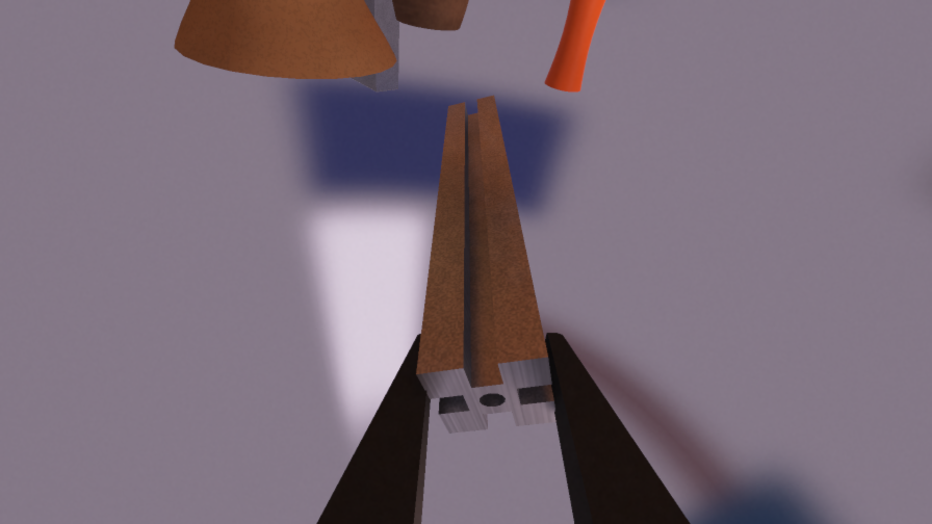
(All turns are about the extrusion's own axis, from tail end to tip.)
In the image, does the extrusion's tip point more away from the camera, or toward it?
Away
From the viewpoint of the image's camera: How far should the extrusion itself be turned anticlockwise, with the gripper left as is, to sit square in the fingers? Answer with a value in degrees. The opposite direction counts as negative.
-13
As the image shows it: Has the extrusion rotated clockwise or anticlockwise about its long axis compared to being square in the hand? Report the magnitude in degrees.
Anticlockwise, 13°
